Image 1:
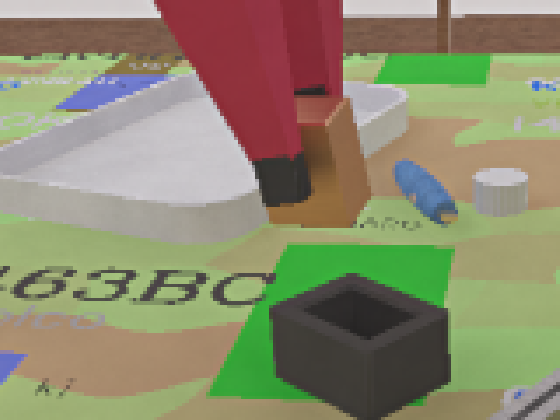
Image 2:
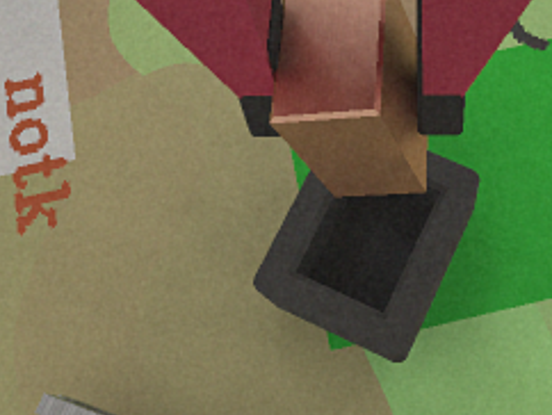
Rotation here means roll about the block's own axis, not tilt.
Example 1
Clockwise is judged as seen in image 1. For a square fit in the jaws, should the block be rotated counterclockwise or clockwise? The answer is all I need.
counterclockwise
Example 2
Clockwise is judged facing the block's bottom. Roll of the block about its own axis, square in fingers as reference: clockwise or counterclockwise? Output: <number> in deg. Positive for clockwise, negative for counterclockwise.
-2
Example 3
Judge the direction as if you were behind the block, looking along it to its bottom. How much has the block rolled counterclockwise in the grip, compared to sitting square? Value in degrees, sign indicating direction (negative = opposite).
-2
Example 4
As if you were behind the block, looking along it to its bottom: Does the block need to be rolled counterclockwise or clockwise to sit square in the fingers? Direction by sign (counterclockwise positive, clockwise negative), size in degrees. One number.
2
